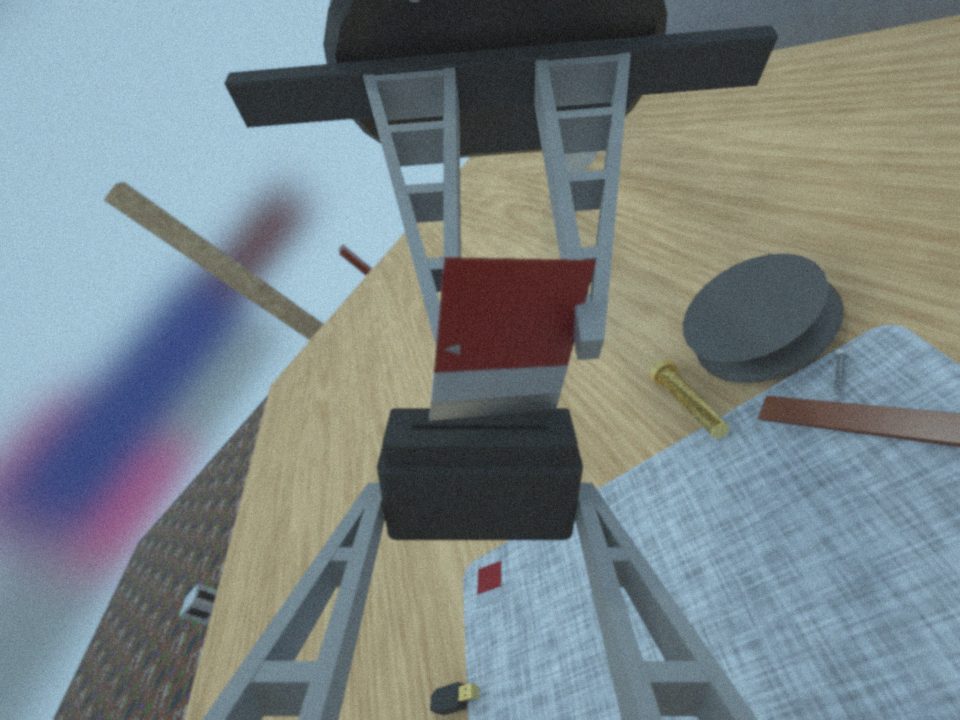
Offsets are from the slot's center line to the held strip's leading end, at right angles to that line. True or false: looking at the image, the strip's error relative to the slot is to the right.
True
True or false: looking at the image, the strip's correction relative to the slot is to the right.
False
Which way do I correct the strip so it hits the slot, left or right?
left
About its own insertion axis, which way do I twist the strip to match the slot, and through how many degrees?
Clockwise, through 16 degrees.
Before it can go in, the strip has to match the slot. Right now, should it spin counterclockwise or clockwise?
clockwise
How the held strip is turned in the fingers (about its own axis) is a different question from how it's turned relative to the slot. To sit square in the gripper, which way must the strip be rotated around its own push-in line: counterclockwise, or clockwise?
It must be rotated clockwise, by 16 degrees.
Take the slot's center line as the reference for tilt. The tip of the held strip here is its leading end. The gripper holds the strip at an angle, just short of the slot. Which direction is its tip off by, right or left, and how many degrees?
Left, 7 degrees
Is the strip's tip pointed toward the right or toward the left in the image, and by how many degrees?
Toward the left, 7°
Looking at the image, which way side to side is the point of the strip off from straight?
Left
